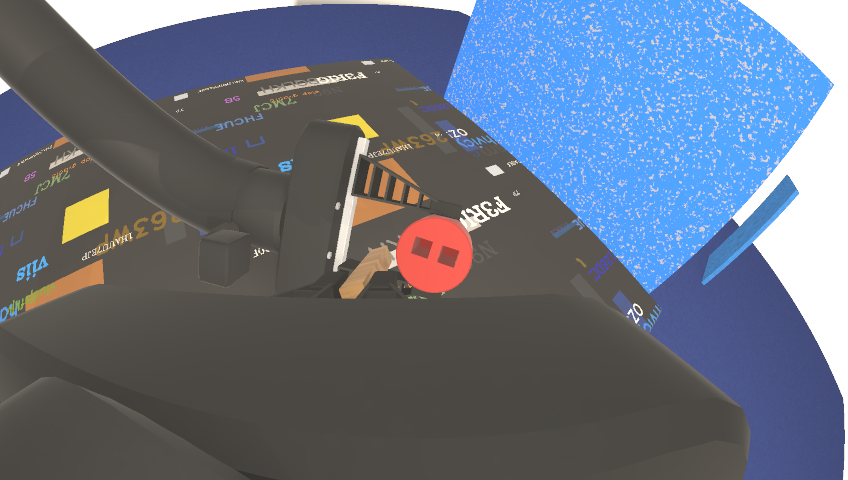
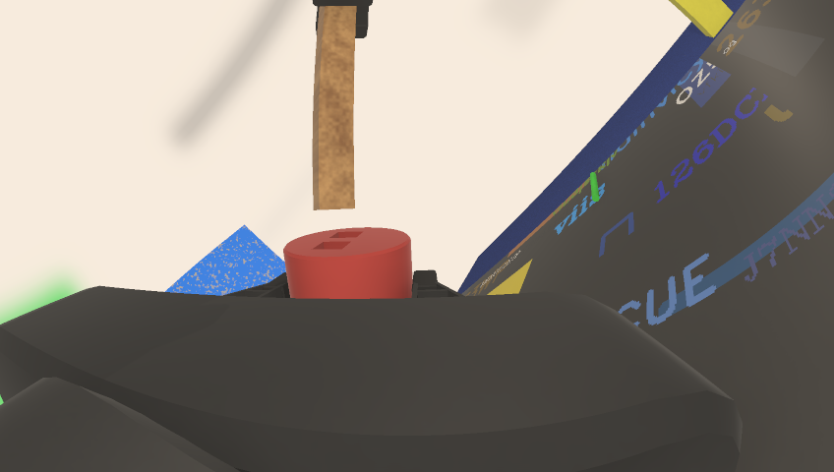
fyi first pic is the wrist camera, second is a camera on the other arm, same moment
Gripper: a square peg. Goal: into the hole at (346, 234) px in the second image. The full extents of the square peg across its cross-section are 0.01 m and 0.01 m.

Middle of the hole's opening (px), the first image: (448, 256)
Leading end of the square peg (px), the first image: (381, 255)
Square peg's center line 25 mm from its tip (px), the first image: (375, 265)
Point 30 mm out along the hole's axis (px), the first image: (444, 266)
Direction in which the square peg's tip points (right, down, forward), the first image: [0.02, -0.17, 0.98]
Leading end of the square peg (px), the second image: (333, 209)
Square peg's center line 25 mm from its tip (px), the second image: (332, 123)
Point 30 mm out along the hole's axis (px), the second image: (341, 160)
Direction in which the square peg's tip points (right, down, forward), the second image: [0.03, 1.00, 0.09]
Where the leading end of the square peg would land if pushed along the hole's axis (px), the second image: (338, 261)
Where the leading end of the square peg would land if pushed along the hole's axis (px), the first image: (387, 251)

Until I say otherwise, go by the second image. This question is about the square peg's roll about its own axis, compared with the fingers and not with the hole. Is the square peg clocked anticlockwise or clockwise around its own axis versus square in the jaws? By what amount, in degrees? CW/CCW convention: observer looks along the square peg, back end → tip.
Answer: 15° anticlockwise

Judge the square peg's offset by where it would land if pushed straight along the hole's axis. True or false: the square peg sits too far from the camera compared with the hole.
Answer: False

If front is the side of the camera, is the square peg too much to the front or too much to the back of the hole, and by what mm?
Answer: Too much to the front, 38.5 mm.

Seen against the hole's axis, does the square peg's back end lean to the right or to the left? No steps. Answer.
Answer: Right

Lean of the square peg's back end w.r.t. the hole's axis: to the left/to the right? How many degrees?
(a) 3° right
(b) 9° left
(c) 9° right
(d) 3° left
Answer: a

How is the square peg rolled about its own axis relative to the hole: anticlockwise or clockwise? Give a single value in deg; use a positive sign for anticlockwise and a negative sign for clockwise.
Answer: 33

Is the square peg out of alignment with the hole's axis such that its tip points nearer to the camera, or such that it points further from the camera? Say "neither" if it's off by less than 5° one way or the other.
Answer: Nearer

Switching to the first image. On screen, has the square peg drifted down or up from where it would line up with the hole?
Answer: Up

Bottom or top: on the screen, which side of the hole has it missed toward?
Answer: top
